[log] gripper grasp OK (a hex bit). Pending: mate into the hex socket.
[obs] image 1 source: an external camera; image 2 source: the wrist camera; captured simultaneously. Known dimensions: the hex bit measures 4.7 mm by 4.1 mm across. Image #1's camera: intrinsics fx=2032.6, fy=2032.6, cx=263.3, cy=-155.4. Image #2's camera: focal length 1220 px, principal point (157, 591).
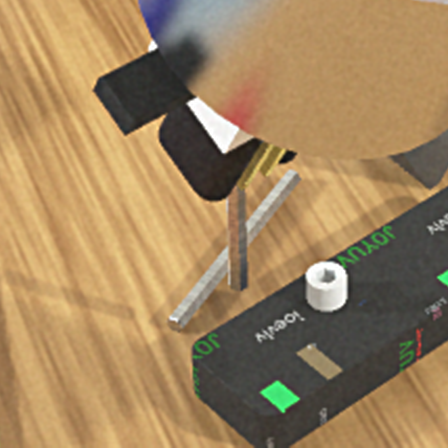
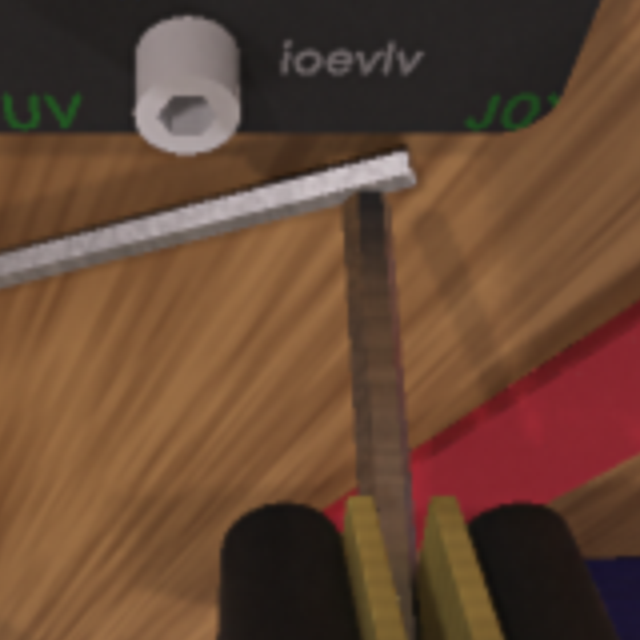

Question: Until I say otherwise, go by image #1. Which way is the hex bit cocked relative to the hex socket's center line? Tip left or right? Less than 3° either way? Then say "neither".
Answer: neither

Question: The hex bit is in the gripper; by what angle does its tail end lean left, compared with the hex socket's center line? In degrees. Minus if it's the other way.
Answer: 0

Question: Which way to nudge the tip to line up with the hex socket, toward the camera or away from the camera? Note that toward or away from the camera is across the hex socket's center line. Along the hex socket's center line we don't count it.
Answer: Away

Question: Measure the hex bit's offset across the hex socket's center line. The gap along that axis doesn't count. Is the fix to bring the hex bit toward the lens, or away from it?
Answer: Away from the lens, 2.6 mm.
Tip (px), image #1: (238, 285)
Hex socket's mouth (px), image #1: (326, 275)
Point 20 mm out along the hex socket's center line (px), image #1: (325, 209)
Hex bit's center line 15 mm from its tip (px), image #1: (237, 235)
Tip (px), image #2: (365, 201)
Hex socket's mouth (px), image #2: (187, 116)
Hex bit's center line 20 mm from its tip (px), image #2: (377, 382)
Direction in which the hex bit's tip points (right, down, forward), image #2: [0.01, -0.93, 0.37]
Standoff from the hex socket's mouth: 0.2 mm
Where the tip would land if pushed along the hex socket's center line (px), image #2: (365, 200)
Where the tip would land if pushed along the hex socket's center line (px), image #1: (238, 286)

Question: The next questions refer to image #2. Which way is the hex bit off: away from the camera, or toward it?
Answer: away

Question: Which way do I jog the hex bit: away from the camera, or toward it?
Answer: toward
